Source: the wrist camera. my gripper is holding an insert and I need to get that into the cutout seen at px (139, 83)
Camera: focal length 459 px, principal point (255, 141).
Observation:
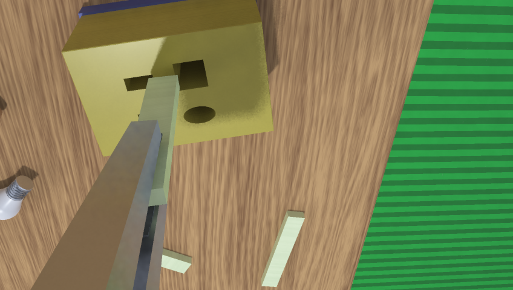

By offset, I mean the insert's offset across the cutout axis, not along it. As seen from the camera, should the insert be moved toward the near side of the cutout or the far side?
far
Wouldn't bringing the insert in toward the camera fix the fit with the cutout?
No
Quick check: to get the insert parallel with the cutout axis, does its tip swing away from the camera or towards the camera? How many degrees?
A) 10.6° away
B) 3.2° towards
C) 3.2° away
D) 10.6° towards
B
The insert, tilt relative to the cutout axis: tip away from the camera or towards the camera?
away
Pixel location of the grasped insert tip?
(164, 82)
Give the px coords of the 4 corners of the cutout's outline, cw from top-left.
(123, 78), (152, 74), (155, 87), (127, 91)
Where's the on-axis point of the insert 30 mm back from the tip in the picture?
(158, 115)
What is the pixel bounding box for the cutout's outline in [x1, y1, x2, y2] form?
[123, 74, 155, 91]
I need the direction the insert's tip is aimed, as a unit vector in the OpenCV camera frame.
[-0.09, -0.54, 0.84]
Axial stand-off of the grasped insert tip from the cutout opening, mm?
4.3 mm
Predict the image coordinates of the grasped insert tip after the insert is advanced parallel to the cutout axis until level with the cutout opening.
(164, 78)
